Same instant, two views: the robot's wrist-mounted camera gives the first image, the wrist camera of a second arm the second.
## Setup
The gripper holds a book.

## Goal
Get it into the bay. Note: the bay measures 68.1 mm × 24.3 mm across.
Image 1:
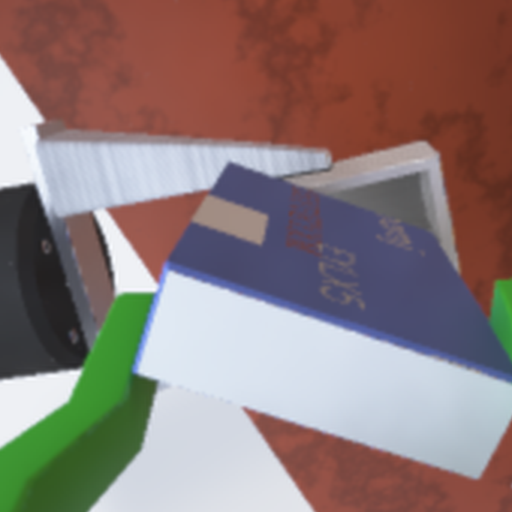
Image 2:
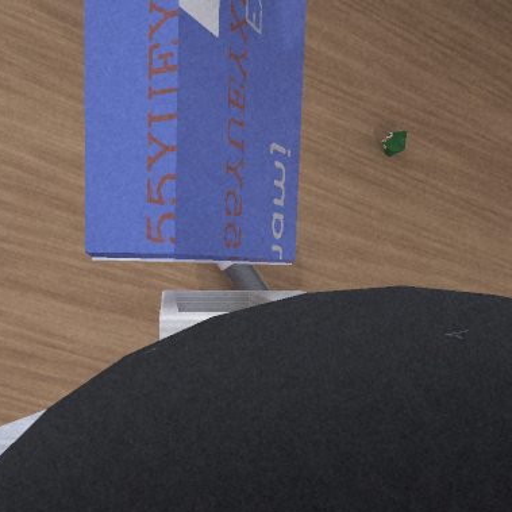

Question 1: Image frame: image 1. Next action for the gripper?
Turn the book 34° anticlockwise, as seen from its tail end. Move the book 3.7 mm to the right and 3.3 mm away from the viewer. Then slide it straight in.

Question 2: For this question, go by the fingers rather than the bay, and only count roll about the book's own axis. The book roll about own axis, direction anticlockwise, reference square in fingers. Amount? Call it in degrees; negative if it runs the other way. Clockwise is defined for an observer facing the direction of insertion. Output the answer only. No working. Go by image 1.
-22
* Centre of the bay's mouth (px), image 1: (331, 230)
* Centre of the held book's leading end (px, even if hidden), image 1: (319, 228)
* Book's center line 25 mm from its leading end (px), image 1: (321, 254)
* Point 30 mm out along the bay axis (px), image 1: (333, 259)
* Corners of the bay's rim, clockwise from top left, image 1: (220, 219), (428, 169), (442, 241), (240, 287)
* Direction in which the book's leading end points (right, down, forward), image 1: [0.01, -0.34, 0.94]
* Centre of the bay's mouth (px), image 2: (222, 298)
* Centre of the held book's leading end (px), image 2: (208, 262)
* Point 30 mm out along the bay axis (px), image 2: (223, 180)
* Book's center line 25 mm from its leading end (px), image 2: (210, 160)
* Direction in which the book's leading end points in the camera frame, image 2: [-0.02, 0.99, 0.11]
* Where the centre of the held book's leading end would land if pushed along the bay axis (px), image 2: (208, 299)
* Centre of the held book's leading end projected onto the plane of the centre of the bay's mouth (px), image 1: (319, 221)

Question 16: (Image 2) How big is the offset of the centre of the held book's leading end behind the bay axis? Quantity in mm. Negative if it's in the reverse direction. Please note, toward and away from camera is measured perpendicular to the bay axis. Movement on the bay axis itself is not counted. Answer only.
-3.4
